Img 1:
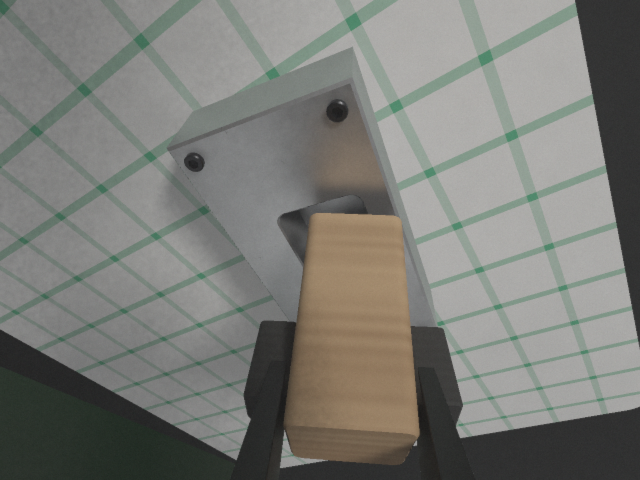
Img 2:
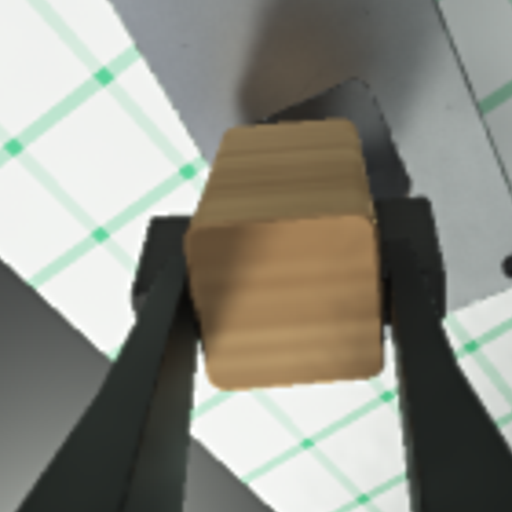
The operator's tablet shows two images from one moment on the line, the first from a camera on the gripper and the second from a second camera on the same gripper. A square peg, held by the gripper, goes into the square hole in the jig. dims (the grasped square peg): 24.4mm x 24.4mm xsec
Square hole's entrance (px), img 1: (331, 238)
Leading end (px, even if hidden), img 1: (353, 243)
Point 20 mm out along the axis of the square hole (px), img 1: (327, 288)
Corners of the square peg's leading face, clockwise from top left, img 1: (311, 212), (400, 215), (390, 270), (314, 266)
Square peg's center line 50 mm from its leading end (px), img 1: (349, 430)
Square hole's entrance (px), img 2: (329, 164)
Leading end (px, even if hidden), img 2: (295, 188)
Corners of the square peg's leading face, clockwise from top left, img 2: (223, 130), (353, 120), (362, 242), (240, 252)
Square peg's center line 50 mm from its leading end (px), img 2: (289, 297)
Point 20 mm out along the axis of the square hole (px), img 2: (331, 210)
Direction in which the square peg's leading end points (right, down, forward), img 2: [-0.07, -0.43, 0.90]
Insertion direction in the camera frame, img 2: [-0.06, -0.54, 0.84]
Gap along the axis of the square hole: 4.6 mm
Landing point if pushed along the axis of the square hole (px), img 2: (295, 178)
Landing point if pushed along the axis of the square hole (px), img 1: (353, 232)
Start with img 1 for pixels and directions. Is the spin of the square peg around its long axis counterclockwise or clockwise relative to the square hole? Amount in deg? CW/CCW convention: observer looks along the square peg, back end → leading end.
Clockwise, 21.2°
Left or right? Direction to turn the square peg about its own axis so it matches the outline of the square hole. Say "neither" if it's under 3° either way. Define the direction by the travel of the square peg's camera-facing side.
Left
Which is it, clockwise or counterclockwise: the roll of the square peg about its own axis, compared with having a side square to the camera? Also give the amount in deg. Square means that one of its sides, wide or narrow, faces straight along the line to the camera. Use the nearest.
Clockwise, 1.6°
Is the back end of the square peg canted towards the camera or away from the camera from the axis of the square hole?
Away
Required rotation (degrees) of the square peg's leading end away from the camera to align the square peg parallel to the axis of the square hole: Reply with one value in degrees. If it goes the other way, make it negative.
7.2
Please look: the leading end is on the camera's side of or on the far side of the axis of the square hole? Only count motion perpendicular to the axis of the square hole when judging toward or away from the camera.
Camera's side
